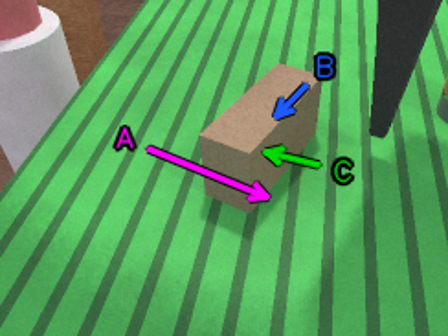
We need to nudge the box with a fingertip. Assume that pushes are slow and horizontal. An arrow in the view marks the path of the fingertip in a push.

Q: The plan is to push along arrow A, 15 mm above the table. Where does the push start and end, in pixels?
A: From (149, 149) to (266, 197)

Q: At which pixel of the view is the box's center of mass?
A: (264, 134)

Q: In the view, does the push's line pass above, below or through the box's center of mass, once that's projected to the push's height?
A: Below it

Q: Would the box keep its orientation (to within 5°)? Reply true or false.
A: false
